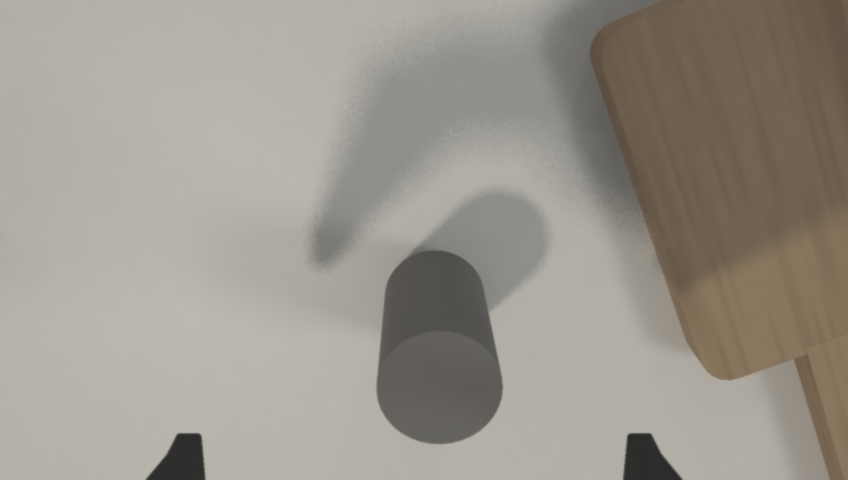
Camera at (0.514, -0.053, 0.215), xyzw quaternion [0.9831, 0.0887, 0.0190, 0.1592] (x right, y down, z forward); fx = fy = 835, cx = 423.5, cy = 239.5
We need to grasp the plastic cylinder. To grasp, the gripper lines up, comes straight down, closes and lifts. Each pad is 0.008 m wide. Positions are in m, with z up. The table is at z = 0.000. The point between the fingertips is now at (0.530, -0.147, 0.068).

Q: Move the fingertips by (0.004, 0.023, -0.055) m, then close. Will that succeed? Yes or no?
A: No

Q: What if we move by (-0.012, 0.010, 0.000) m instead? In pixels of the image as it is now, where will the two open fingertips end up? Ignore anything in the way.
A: (148, 405) and (577, 405)

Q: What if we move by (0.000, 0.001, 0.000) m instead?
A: (205, 452) and (625, 452)
